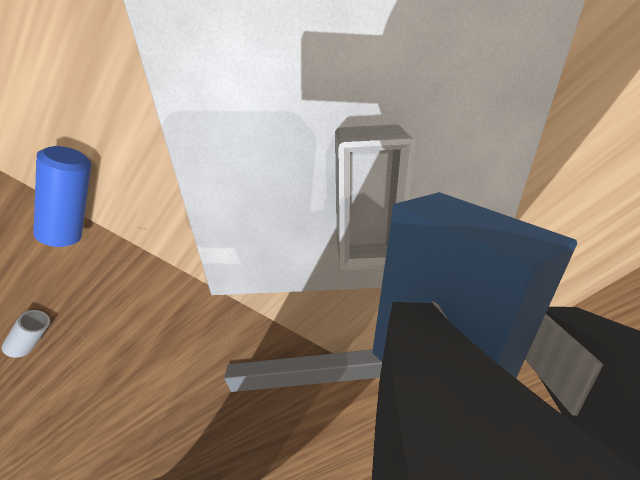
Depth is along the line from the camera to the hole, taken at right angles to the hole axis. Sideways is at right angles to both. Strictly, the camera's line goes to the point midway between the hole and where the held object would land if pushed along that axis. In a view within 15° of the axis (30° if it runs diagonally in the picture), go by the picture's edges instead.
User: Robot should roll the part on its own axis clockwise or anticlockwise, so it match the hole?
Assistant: anticlockwise
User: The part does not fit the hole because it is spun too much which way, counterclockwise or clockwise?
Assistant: clockwise
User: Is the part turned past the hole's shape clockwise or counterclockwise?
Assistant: clockwise
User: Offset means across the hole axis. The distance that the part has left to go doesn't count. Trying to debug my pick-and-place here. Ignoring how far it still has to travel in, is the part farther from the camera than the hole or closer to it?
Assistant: Closer
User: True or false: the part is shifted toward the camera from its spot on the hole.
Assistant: True
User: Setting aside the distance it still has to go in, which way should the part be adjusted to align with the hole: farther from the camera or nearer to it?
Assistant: Farther
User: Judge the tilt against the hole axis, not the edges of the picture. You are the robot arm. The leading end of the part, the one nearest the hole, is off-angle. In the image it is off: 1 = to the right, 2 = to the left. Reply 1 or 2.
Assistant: 2
